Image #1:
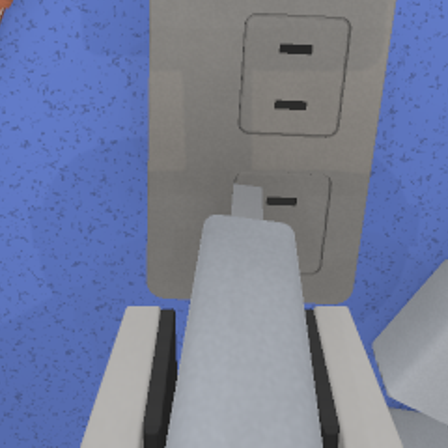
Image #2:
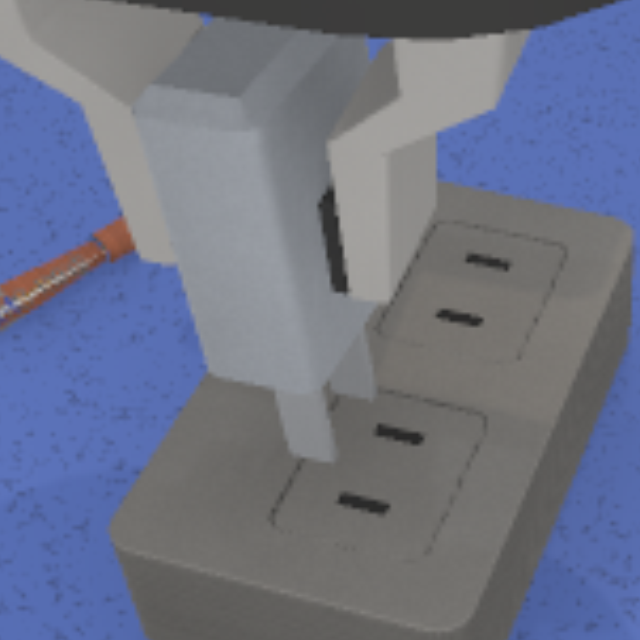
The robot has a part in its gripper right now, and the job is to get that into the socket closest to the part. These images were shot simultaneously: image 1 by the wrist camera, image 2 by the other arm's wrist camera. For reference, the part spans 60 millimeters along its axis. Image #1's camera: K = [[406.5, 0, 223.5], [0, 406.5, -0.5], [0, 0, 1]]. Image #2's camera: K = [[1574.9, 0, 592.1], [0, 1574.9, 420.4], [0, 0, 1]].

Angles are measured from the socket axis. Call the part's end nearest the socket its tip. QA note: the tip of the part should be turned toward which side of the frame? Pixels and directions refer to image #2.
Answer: Left
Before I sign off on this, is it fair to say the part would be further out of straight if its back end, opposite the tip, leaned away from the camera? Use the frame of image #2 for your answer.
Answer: Yes
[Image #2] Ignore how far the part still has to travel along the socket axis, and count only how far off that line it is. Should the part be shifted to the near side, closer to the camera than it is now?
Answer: Yes
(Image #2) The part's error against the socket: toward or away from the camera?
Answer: Away
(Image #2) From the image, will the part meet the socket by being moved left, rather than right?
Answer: No
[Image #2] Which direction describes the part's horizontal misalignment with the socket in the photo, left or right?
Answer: Left
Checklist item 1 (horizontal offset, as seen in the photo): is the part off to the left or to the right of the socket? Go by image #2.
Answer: Left
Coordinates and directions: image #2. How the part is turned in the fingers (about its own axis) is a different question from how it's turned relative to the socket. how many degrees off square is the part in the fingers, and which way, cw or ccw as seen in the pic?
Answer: 5.0° cw
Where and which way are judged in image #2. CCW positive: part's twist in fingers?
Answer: -5.0°
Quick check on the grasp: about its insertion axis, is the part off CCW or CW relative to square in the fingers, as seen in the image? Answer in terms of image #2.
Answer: CW
